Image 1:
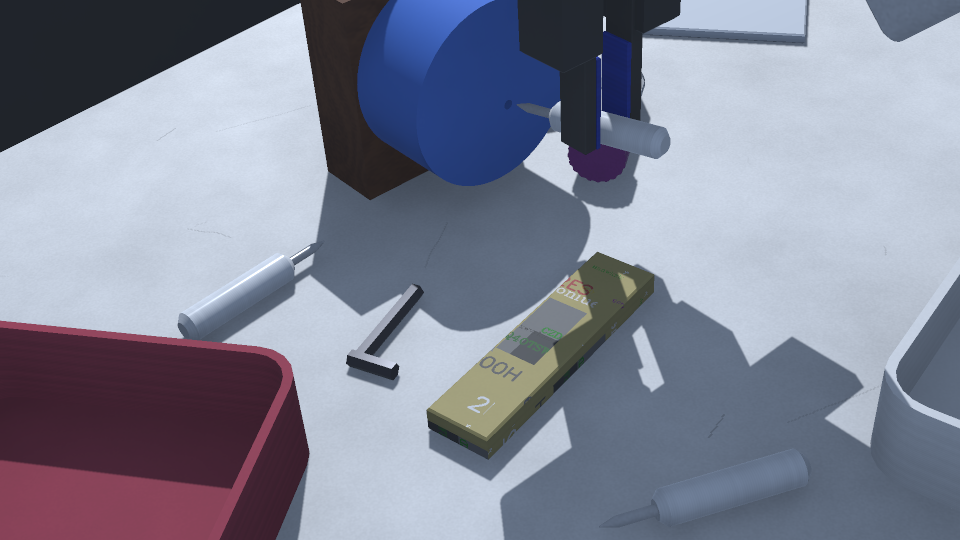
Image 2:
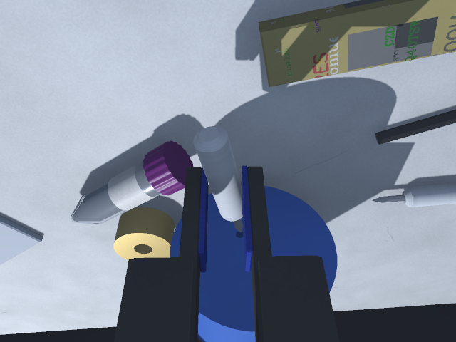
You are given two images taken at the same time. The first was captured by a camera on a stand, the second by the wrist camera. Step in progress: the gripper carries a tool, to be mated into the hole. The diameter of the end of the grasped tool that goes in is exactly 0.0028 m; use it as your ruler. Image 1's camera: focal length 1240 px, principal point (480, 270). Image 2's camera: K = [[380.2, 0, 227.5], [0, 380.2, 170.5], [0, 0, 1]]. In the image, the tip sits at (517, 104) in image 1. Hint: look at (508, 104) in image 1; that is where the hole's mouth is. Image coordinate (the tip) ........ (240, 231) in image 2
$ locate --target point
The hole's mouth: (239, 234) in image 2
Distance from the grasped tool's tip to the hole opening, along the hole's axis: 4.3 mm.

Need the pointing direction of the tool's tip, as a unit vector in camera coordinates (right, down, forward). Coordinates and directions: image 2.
[0.18, 0.60, 0.78]

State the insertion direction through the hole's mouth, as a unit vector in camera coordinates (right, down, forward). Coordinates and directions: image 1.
[-0.64, -0.44, 0.62]

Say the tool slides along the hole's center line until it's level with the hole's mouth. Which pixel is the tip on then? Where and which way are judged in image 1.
(507, 99)

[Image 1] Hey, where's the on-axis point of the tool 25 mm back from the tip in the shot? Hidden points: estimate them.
(583, 122)

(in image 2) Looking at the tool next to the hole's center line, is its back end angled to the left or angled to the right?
Left

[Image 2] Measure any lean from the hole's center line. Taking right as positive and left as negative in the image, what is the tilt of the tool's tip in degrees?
10.0°

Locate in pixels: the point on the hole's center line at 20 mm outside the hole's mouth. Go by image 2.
(241, 201)

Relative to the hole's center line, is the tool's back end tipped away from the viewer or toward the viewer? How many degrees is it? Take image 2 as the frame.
5.8° toward

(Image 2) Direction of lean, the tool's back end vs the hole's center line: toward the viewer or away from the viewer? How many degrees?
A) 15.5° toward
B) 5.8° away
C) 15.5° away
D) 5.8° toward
D

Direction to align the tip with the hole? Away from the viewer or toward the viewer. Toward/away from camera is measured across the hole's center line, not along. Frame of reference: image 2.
Away

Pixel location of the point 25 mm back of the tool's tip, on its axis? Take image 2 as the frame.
(228, 194)

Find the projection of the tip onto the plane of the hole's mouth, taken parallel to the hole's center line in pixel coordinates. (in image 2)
(240, 238)

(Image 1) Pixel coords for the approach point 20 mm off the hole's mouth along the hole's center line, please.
(552, 128)

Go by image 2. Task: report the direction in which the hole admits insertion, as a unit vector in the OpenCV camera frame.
[0.00, 0.68, 0.73]

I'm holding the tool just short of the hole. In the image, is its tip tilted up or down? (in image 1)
Down

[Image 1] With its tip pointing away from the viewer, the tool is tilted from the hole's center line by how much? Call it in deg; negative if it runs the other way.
-4.2
